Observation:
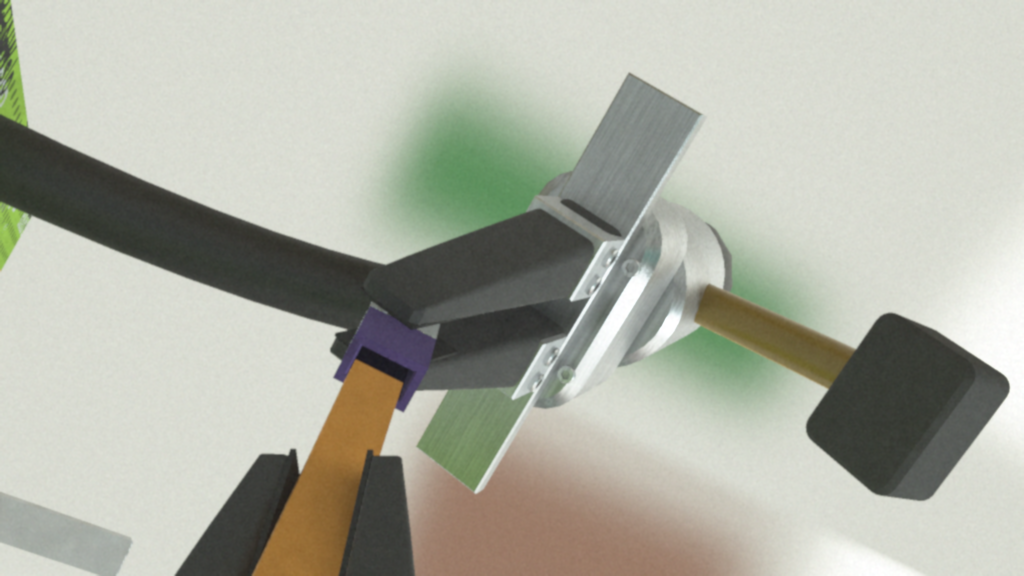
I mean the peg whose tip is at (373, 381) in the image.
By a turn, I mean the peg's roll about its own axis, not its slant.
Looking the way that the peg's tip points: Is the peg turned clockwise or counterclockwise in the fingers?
Clockwise

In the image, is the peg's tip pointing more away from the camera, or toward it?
Away
